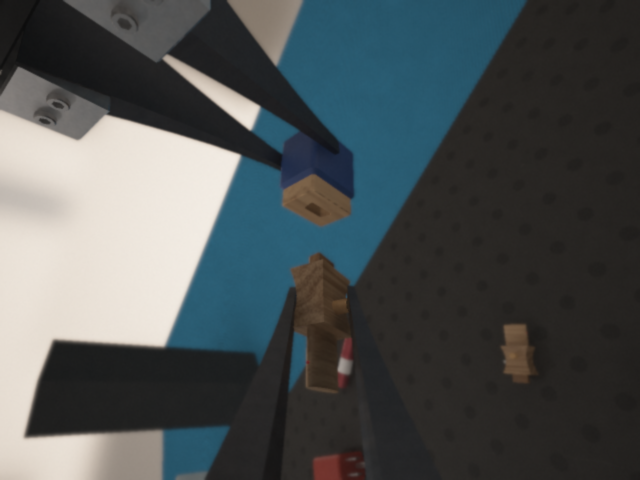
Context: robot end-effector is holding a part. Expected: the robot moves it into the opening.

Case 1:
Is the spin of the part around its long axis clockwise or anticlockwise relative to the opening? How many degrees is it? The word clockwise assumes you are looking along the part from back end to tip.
Clockwise, 11.4°
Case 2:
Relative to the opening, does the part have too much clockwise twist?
Yes.
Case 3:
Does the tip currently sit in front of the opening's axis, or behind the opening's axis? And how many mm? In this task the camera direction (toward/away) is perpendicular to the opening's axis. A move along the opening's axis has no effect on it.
In front, 3.6 mm
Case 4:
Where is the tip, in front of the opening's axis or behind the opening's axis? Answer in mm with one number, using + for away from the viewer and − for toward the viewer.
-3.6
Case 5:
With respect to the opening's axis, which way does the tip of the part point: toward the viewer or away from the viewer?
Away
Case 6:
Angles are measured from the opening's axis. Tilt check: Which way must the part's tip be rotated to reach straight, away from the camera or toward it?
The tip must be rotated 5.4° toward the camera.
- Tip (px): [321, 259]
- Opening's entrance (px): [317, 210]
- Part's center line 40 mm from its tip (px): [323, 388]
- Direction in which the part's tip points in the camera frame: [-0.02, -0.86, 0.50]
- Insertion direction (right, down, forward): [0.01, -0.91, 0.42]
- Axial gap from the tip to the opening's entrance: 21.3 mm
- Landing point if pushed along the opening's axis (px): [322, 205]
